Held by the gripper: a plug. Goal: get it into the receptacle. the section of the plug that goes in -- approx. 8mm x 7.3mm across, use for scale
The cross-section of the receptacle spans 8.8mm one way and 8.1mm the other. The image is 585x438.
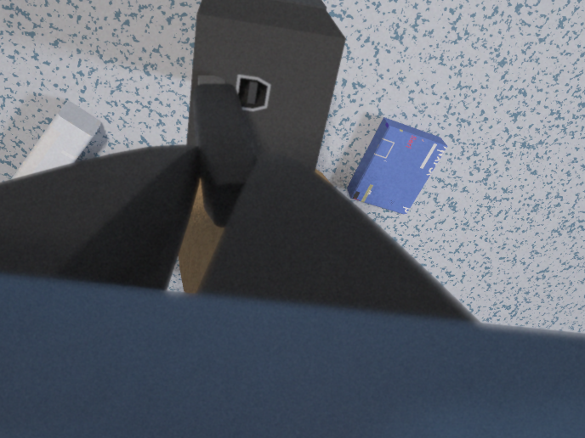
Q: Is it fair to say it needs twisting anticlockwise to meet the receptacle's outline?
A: No
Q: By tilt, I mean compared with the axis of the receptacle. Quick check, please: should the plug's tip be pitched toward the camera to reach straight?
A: No
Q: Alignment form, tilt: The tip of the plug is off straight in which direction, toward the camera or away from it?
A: The tip is off straight by 5° toward the camera.
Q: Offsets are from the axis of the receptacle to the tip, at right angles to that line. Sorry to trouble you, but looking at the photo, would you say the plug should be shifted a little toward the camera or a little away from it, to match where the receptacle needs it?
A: away
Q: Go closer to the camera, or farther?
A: Farther.
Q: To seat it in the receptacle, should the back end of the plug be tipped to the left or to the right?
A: left
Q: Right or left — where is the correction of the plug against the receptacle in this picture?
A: Right
